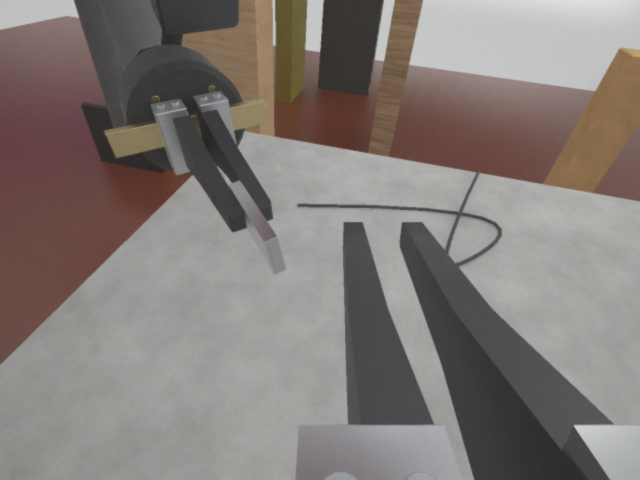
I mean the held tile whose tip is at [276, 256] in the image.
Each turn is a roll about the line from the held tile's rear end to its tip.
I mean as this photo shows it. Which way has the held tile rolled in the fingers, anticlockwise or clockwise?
anticlockwise
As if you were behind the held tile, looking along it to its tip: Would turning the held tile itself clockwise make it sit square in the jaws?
no
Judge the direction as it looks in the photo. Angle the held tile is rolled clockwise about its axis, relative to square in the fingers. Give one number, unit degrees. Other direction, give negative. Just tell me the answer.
-6
